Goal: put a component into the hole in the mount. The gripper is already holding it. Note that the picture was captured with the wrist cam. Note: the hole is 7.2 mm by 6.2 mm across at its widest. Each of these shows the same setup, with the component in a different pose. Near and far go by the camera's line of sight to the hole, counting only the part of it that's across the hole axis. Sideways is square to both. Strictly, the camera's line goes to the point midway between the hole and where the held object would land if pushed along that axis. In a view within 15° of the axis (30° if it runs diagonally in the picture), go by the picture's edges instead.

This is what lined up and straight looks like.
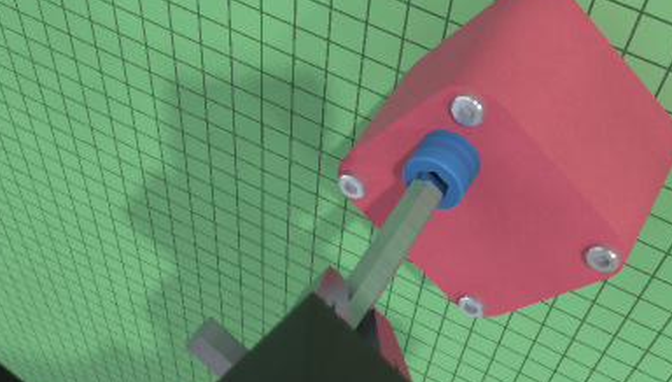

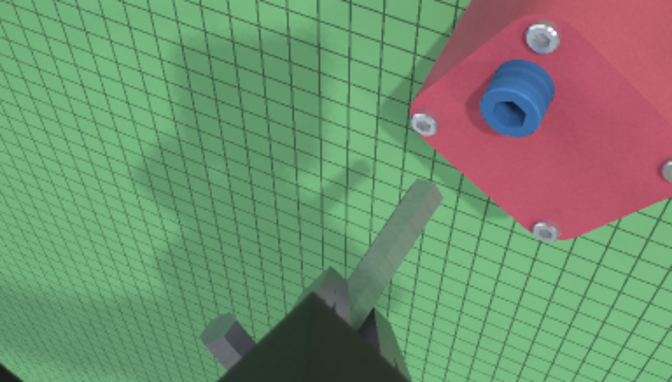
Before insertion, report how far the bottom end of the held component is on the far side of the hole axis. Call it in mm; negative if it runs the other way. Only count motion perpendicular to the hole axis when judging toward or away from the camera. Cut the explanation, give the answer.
2.1

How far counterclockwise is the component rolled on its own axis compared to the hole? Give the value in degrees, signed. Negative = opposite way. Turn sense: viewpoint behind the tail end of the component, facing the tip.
-19

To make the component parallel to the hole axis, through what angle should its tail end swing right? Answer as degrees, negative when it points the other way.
4

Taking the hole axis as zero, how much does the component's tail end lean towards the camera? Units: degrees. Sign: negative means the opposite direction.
4
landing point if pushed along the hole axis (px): (473, 105)

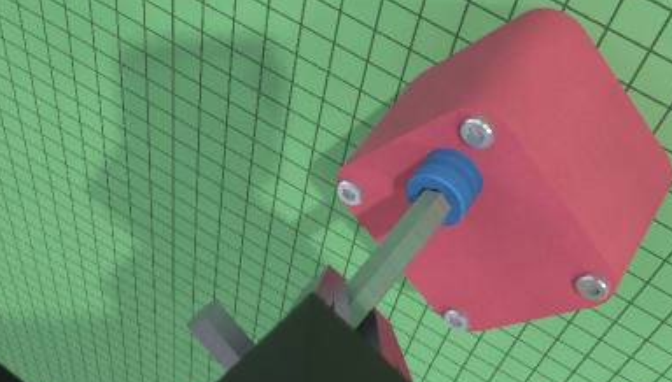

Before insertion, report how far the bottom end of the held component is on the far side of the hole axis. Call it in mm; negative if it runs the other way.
-1.4

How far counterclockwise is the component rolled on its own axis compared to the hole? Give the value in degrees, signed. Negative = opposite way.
-1

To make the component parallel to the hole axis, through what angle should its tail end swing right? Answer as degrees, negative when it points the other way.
3

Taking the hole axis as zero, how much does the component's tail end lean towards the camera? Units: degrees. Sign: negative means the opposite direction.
1
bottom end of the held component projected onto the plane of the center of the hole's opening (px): (438, 199)

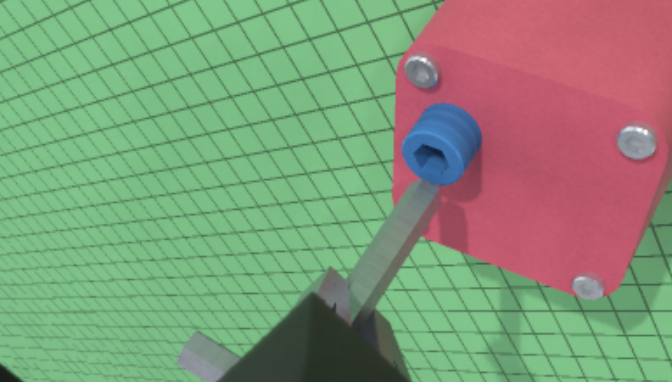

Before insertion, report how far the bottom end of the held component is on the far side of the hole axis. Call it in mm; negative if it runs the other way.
6.0

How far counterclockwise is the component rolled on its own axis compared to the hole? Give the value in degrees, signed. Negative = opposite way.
-16

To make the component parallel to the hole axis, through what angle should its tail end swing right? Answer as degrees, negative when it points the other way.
0

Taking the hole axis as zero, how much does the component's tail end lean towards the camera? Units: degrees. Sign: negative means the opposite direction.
0
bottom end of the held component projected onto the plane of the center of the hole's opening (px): (430, 186)

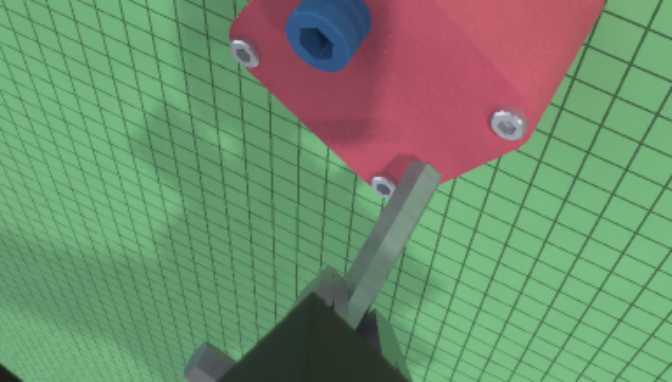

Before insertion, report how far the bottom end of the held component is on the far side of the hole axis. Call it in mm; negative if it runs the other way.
8.9

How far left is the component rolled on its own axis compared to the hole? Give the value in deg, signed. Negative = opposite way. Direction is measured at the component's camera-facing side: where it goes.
2

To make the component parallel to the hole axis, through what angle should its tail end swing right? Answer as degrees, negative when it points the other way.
-3

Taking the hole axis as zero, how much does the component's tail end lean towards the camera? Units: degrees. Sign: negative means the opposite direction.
-5
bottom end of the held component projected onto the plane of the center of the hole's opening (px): (429, 165)
